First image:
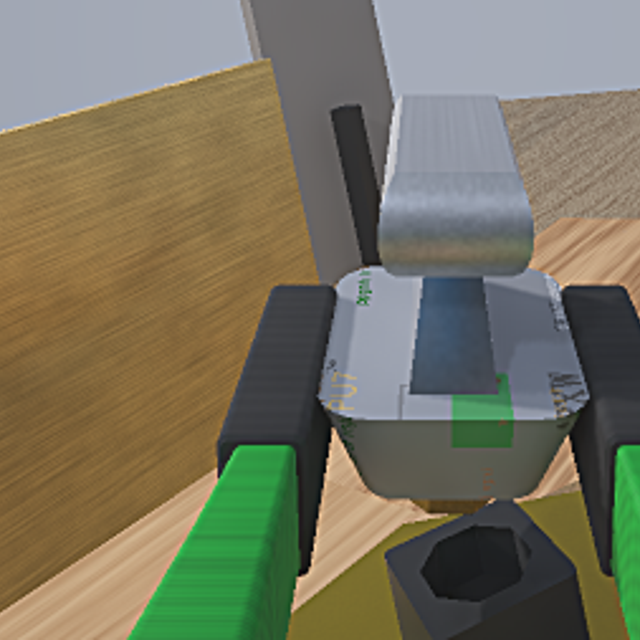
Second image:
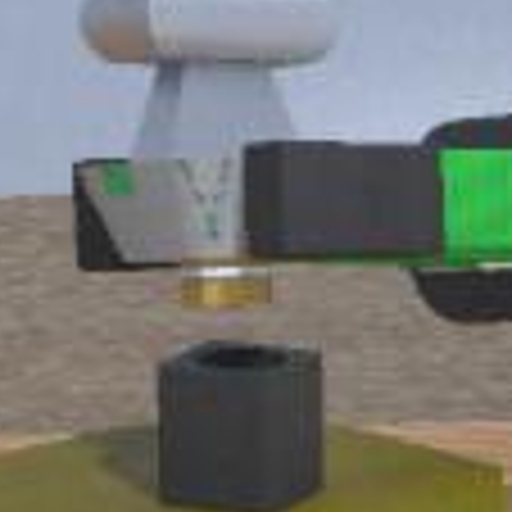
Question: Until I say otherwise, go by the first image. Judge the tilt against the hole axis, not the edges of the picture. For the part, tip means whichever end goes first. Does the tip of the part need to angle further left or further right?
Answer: Further right
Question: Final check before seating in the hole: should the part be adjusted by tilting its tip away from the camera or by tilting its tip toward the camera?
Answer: It should be adjusted by tilting its tip 8° toward the camera.
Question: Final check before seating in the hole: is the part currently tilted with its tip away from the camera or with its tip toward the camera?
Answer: It is tilted with its tip 8° away from the camera.
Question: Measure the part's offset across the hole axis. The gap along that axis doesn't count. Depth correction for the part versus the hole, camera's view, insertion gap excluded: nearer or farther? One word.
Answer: nearer
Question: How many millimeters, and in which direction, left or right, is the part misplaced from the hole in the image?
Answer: 1 mm, left
